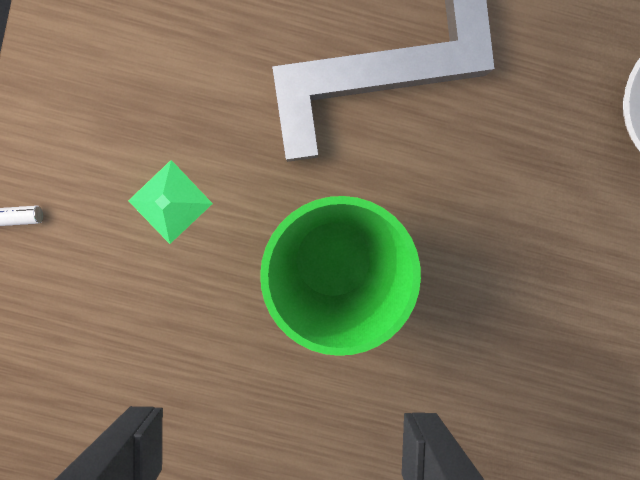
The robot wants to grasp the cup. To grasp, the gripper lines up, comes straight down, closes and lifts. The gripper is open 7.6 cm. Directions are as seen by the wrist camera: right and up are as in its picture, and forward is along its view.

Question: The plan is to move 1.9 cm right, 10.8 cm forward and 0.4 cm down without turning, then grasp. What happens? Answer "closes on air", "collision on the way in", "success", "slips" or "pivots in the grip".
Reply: closes on air

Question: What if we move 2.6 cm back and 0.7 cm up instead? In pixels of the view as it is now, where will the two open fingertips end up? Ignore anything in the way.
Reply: (131, 452) and (418, 458)

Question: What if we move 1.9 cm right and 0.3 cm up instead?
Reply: (224, 429) and (463, 434)
